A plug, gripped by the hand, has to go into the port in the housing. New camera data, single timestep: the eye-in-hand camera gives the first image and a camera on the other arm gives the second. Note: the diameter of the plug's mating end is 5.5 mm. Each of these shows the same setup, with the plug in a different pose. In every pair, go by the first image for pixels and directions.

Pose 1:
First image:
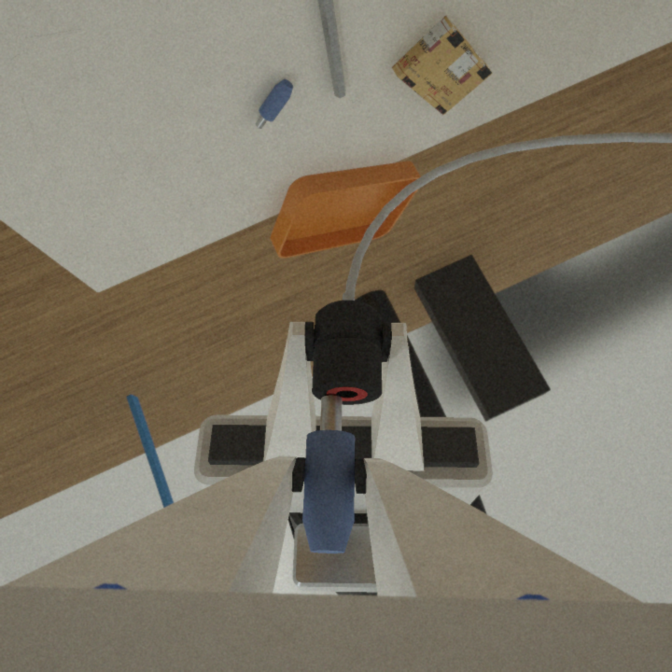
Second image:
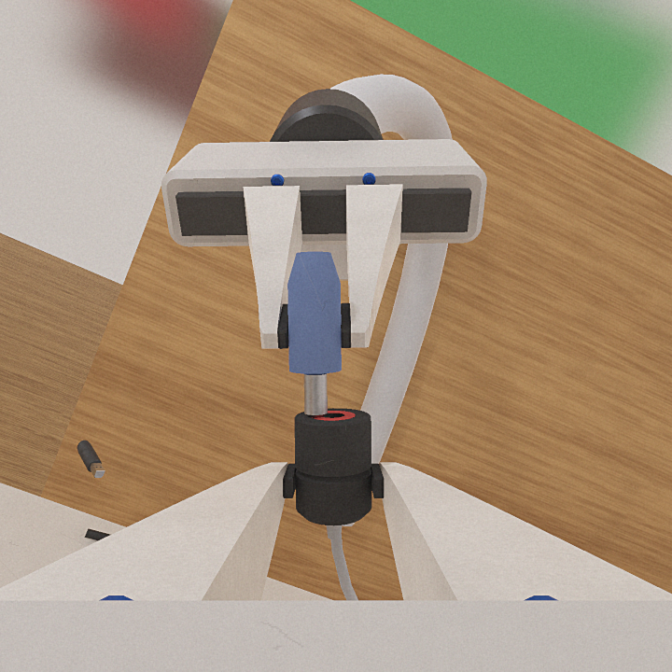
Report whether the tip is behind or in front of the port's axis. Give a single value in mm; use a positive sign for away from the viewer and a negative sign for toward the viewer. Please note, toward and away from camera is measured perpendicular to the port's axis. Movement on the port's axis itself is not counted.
1.2
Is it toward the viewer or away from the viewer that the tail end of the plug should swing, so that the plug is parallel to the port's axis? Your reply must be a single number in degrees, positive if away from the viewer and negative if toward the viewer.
0
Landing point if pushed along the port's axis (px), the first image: (331, 395)

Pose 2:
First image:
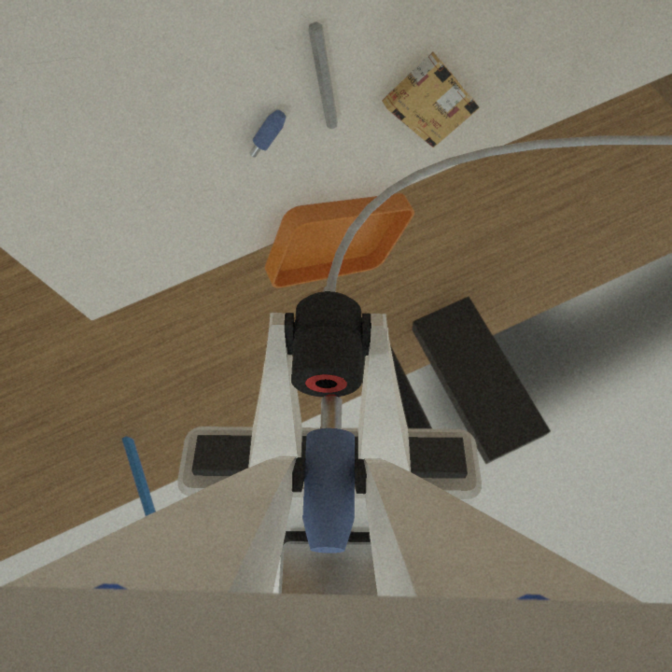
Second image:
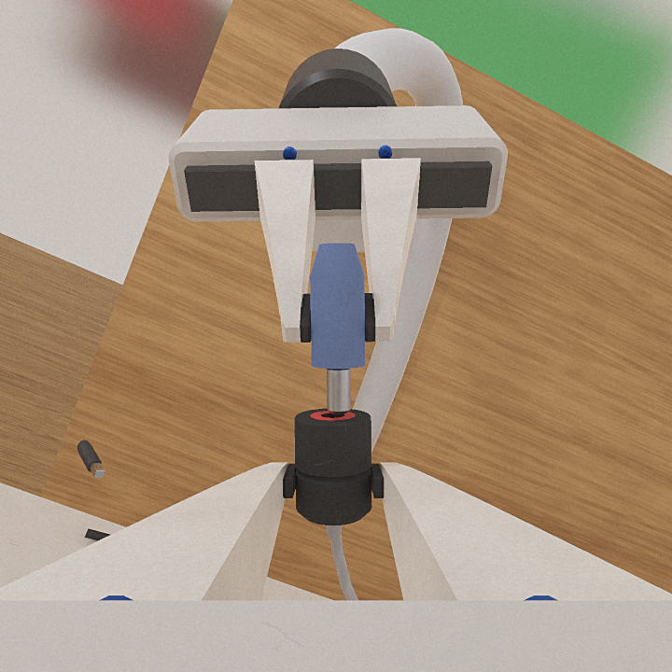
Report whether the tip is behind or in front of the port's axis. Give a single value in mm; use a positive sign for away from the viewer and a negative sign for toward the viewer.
4.7
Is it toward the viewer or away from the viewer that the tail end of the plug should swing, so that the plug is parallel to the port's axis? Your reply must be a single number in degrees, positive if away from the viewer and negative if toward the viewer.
0
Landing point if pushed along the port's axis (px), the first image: (331, 391)

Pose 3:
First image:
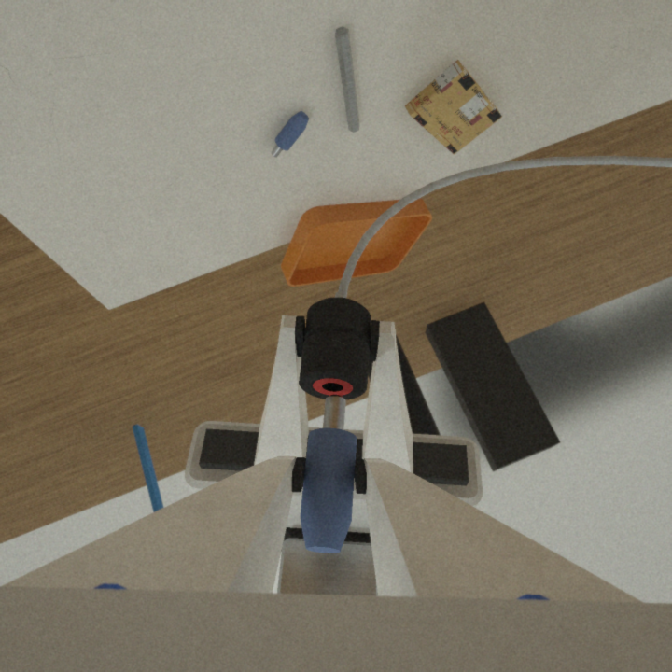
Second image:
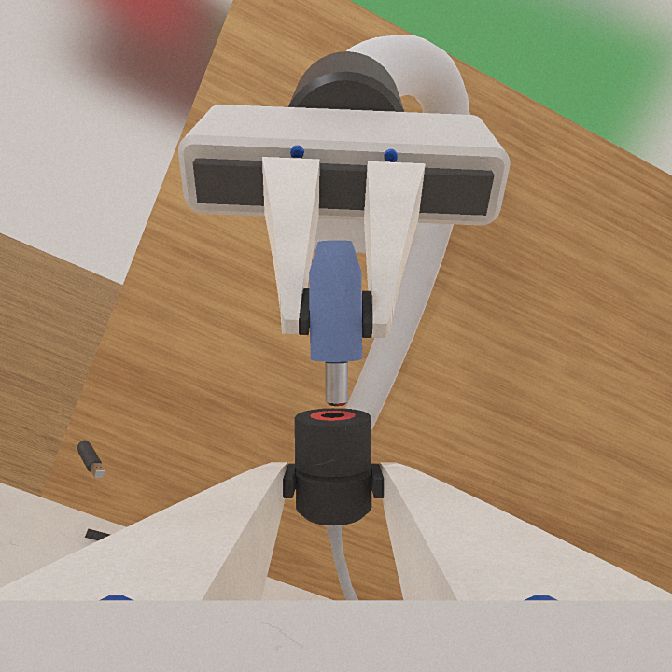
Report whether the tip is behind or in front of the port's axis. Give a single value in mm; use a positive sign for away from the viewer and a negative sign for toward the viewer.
0.4
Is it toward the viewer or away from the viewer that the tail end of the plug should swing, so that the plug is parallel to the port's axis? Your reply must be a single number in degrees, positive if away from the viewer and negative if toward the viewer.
0
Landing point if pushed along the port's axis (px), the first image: (336, 388)

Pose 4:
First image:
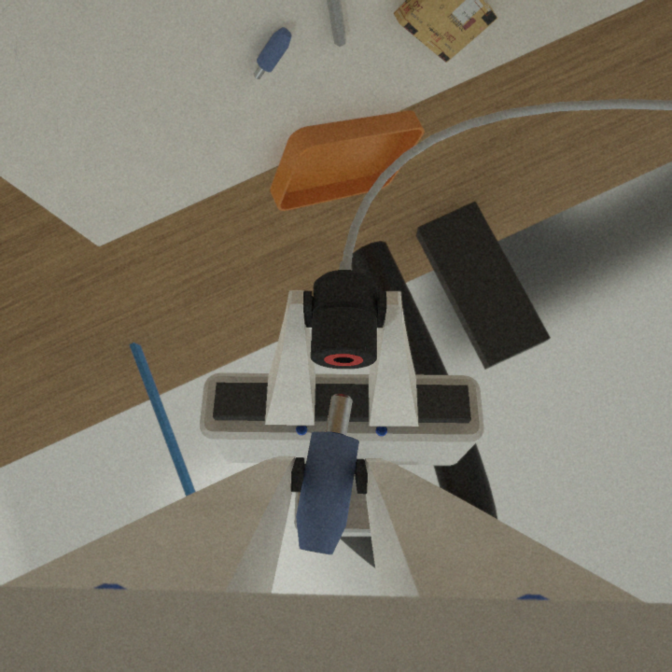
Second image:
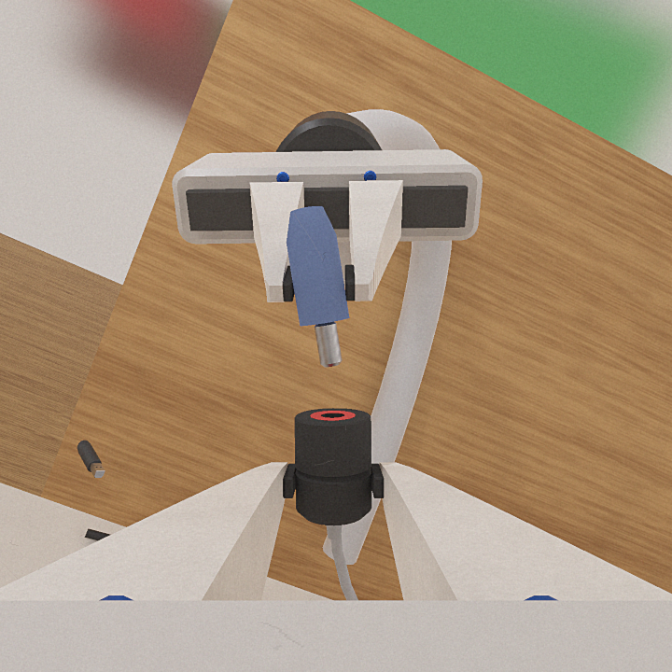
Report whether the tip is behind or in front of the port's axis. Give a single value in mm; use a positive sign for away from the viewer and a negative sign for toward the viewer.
-5.1
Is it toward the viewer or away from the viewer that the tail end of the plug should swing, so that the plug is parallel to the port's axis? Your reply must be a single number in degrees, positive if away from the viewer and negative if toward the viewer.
0
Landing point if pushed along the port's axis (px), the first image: (343, 354)

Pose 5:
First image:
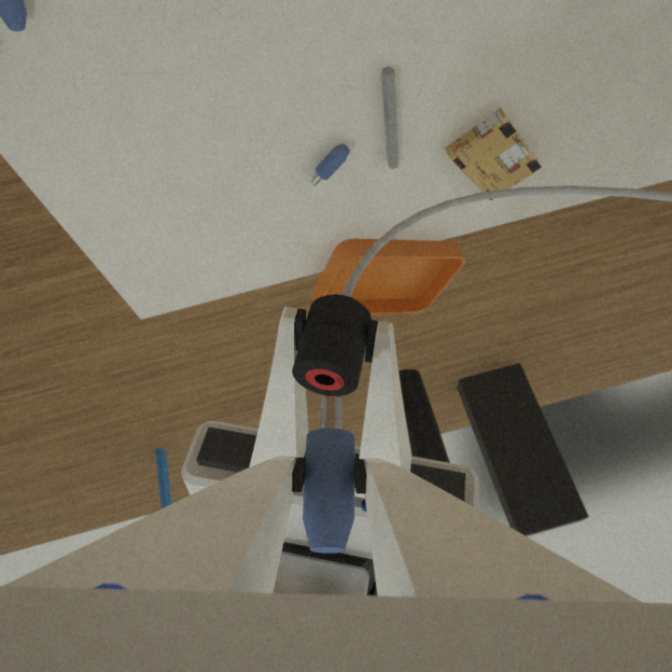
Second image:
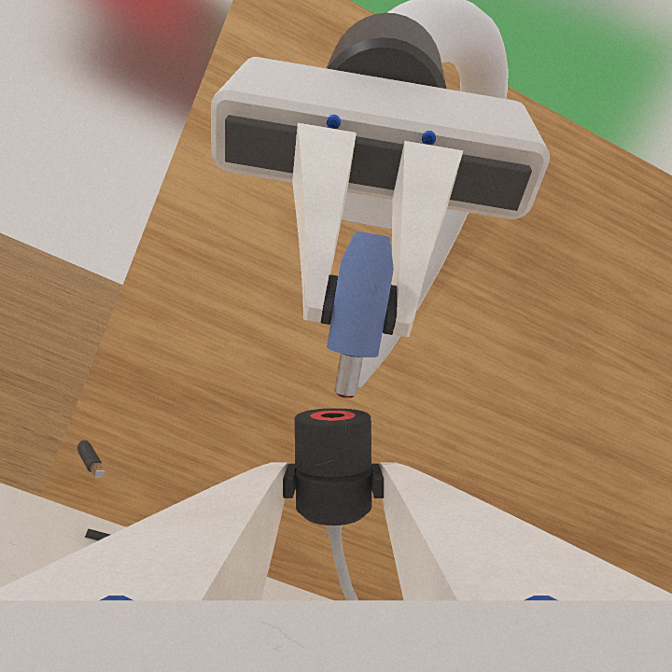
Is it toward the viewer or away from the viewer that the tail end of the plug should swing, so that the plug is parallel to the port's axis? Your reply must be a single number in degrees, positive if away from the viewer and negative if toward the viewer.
-3
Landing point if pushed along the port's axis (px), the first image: (335, 381)
